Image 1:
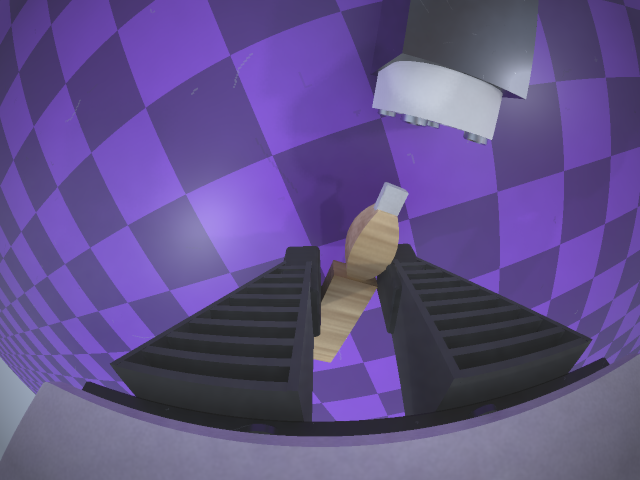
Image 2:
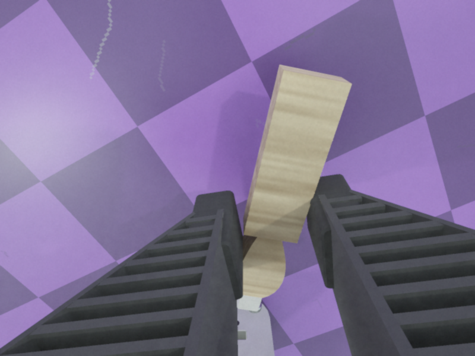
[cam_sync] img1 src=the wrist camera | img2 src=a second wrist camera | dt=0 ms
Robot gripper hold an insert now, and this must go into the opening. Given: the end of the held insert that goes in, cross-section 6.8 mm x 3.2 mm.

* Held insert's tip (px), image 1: [396, 187]
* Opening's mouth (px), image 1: [419, 118]
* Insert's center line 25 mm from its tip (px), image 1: [361, 260]
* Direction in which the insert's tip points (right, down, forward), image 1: [0.32, -0.82, -0.47]
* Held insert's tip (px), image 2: [247, 306]
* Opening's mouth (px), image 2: [236, 334]
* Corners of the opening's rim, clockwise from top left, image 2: [227, 330], [246, 330], [247, 339], [227, 339]
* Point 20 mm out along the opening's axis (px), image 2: [237, 294]
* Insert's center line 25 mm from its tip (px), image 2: [265, 244]
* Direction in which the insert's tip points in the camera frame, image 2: [-0.19, 0.88, 0.45]
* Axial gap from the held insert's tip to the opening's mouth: 19.6 mm
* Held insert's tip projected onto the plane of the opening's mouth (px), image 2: [246, 346]
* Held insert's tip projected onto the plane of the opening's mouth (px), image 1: [413, 116]

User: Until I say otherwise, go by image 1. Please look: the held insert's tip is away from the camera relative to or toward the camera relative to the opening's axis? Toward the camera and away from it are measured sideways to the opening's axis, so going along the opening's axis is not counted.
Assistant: Toward

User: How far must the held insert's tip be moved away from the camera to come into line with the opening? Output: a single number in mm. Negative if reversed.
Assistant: 5.1

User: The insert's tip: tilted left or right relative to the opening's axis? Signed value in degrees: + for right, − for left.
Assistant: 10

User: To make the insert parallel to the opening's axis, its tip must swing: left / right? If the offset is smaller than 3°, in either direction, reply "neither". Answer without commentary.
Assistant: Left

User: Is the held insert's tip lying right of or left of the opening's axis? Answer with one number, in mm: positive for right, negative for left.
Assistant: -1.8

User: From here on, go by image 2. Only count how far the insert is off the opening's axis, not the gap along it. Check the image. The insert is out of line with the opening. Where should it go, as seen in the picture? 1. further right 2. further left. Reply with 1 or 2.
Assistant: 2

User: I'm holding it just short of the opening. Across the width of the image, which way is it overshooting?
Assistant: To the right.
